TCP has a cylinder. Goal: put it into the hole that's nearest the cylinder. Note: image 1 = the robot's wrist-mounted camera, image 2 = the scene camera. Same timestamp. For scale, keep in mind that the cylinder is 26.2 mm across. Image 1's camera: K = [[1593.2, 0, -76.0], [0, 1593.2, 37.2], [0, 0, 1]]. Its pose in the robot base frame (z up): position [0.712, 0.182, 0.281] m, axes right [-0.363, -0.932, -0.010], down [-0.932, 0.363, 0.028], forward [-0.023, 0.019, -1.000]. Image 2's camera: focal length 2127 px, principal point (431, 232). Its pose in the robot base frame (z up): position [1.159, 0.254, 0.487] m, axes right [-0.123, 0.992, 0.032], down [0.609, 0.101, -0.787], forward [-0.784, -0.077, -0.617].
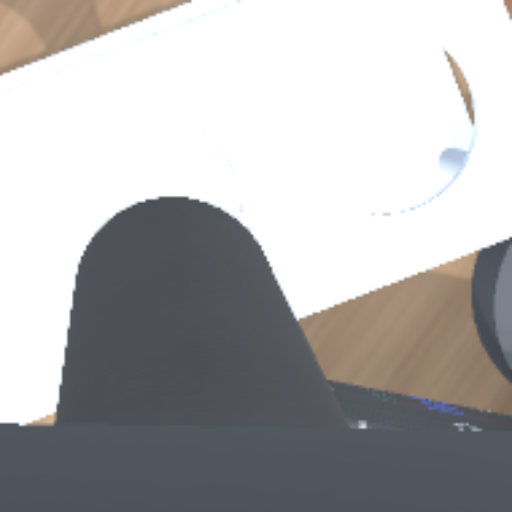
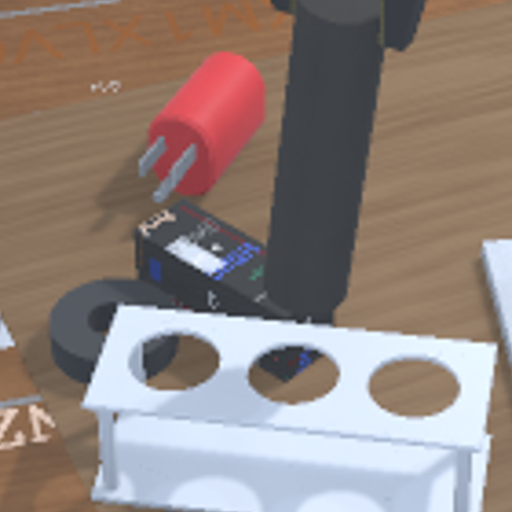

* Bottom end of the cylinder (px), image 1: (173, 294)
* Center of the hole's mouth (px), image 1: (145, 210)
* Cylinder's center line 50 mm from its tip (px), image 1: (190, 397)
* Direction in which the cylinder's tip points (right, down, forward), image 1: [0.12, -0.05, 0.99]
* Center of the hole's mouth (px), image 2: (293, 372)
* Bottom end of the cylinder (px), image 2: (305, 285)
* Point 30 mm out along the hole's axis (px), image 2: (292, 298)
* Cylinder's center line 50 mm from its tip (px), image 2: (322, 157)
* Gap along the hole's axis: 30 mm
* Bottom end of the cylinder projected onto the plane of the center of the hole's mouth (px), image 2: (305, 359)
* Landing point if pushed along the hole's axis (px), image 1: (144, 257)

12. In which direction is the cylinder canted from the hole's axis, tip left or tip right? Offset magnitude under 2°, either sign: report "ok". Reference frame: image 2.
Left

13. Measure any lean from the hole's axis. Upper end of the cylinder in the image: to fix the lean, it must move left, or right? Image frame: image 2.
left

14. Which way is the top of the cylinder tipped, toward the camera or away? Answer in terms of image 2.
toward

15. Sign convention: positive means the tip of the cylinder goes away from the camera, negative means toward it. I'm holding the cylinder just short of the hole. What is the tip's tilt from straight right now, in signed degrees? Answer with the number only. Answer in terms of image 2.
2

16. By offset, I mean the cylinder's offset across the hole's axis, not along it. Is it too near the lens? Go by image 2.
No

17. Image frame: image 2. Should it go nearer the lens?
Yes

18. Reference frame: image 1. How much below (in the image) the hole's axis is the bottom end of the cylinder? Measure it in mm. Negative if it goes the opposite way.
7

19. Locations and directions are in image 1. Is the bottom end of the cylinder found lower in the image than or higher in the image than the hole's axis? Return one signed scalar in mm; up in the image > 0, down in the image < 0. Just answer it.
-7

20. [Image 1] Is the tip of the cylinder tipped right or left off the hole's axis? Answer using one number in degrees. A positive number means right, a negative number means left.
6

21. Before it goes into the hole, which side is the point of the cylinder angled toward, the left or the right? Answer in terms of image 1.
It's angled toward the right.
